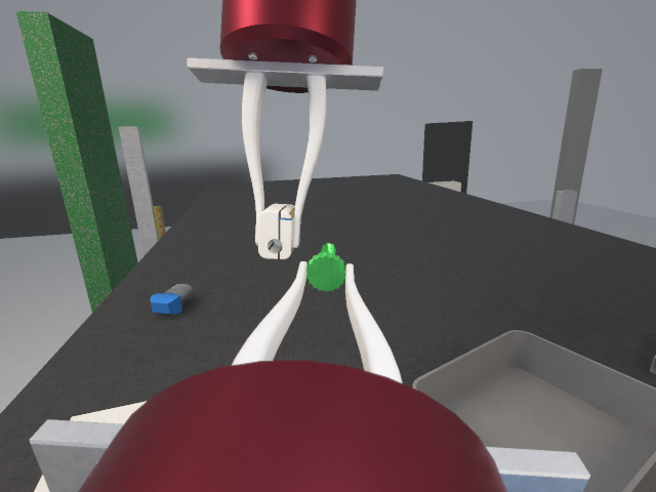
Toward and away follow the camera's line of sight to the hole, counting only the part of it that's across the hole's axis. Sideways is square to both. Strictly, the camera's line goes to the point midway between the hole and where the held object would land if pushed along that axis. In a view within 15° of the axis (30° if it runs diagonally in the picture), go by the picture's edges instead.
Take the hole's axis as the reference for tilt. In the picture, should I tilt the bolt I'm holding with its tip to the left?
No

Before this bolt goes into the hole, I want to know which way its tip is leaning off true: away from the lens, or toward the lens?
Toward the lens

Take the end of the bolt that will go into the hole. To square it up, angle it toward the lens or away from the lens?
Away from the lens

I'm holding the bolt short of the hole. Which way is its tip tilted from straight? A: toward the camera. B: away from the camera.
A

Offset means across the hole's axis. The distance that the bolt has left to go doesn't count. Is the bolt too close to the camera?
Yes.

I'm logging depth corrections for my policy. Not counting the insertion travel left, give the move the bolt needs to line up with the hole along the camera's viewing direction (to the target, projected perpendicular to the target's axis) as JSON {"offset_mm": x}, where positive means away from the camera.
{"offset_mm": 14.6}

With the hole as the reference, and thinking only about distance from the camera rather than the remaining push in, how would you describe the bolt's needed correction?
Further from the camera

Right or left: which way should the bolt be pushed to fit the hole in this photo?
It should be pushed to the left.
